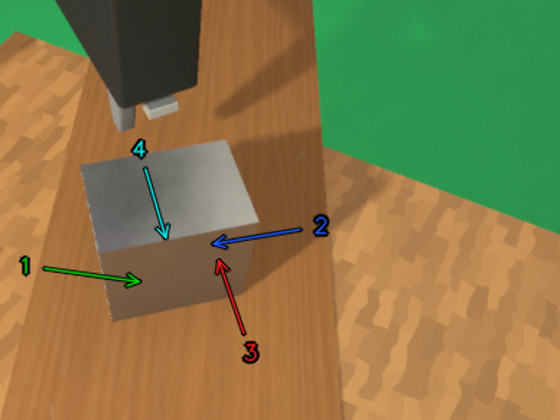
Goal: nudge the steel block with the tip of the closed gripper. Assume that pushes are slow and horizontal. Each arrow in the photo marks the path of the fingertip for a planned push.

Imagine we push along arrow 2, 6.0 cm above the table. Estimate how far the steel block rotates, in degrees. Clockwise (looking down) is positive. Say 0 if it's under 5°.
14
